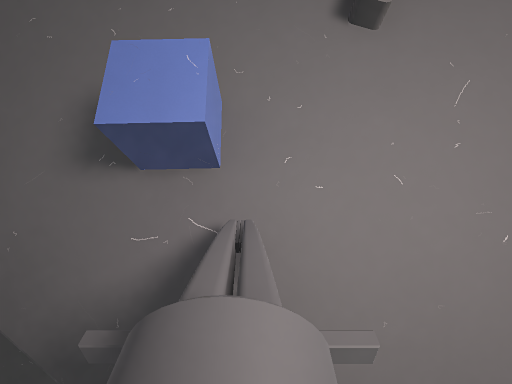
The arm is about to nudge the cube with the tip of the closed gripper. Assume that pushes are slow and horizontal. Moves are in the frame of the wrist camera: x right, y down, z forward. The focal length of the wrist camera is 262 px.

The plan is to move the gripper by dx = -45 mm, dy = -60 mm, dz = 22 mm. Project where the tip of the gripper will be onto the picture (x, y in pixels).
(174, 130)

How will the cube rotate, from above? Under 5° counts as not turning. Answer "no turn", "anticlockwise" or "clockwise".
no turn

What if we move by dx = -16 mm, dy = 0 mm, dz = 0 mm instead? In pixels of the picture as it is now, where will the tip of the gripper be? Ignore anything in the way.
(212, 224)
